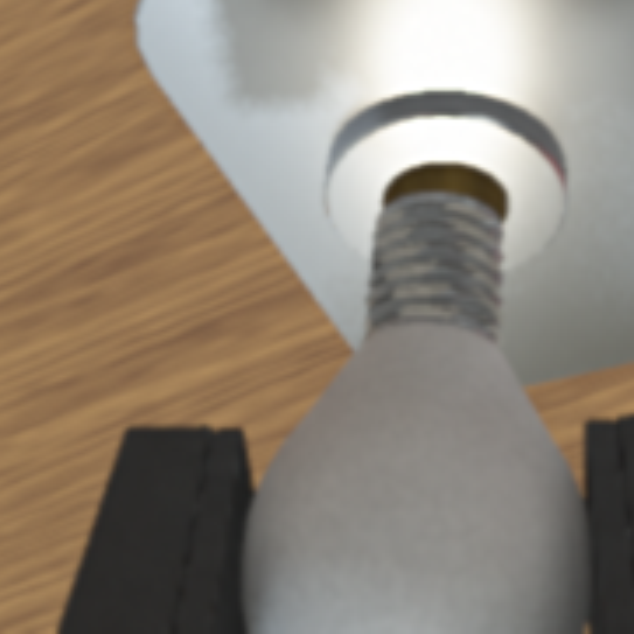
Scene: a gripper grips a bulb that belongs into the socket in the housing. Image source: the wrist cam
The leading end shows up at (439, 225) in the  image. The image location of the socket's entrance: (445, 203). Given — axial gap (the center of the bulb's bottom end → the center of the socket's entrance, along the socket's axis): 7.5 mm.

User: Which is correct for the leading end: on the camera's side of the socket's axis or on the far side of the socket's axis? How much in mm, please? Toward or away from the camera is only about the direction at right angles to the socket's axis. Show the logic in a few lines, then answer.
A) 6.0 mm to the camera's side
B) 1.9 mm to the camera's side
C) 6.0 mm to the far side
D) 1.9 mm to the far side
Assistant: Leading end at (439, 225), socket at (445, 203)
Gap along the axis ≈ 7.5 mm
Pushed straight in, it lands at (441, 161)
Its miss has a component of 42.6 px towards the camera
Scale that way ≈ 7.13 px/mm
Offset = 42.6 / 7.13 = 6.0 mm
Answer: A
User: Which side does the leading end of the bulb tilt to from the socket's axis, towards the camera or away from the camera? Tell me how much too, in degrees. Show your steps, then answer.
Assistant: Leading end at (439, 225)
30 mm back along its center line: (415, 600)
If it were straight, that would be at (426, 571)
The difference has a component of 35.8 px away from the camera
At about 7.23 px/mm, that's 35.8 / 7.23 = 5.0 mm
Its rear end leans asin(5.0 / 30) = 10° that way, so its leading end points towards the camera
Answer: 10° towards
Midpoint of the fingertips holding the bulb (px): (420, 493)
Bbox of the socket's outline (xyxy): [380, 158, 510, 246]
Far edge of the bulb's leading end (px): (438, 257)
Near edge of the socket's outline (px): (447, 158)
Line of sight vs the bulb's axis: 60°
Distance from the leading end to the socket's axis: 6.0 mm
